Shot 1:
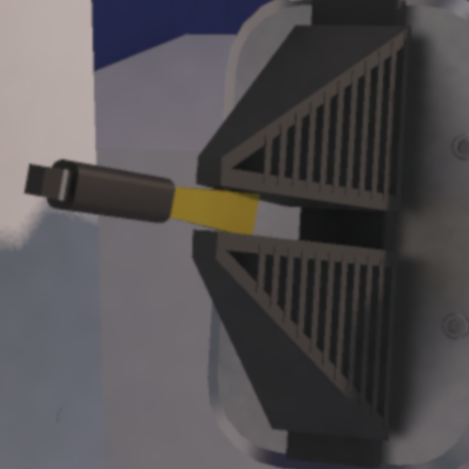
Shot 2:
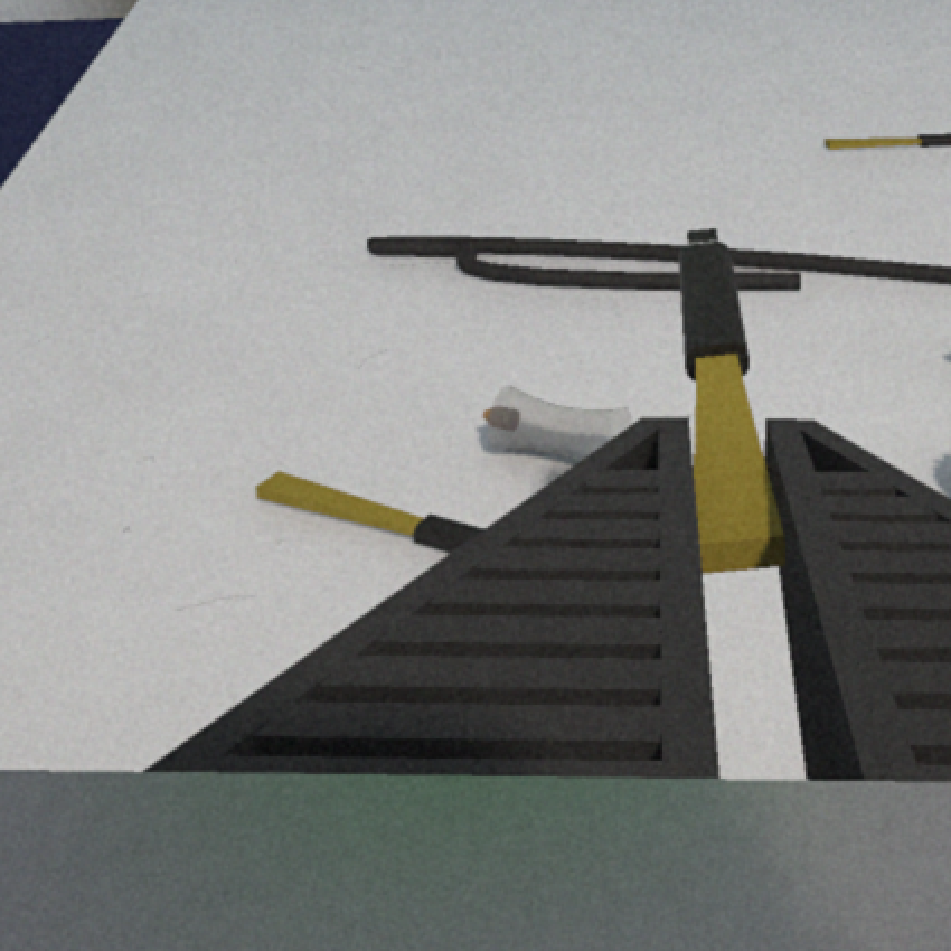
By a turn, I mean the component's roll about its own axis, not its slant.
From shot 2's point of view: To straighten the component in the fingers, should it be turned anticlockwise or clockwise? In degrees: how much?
clockwise, 7°
